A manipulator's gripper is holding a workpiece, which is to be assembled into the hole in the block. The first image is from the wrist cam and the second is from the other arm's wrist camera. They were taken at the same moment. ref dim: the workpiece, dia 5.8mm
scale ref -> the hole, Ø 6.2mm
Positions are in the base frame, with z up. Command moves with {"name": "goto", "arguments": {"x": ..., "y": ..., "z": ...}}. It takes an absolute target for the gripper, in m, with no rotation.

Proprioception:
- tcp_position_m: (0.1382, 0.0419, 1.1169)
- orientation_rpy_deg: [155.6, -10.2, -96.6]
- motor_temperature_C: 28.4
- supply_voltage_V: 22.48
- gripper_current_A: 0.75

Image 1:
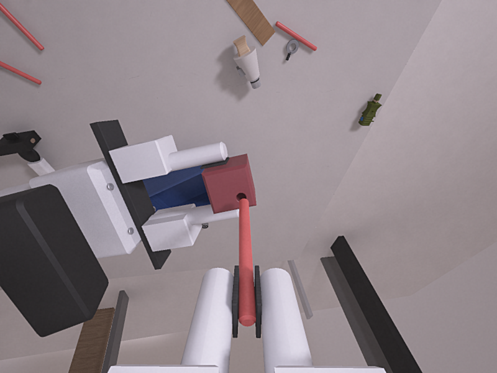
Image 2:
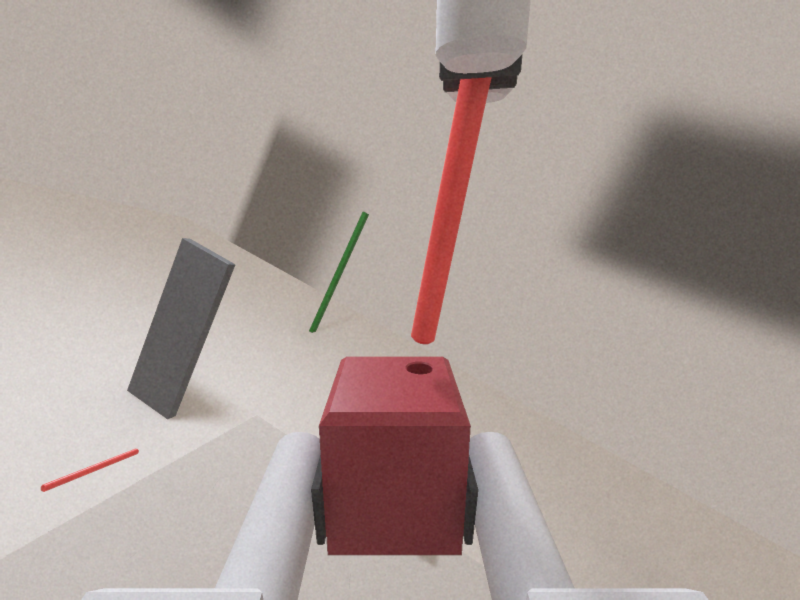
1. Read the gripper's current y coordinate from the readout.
0.0419
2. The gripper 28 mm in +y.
{"name": "goto", "arguments": {"x": 0.1382, "y": 0.0699, "z": 1.1169}}
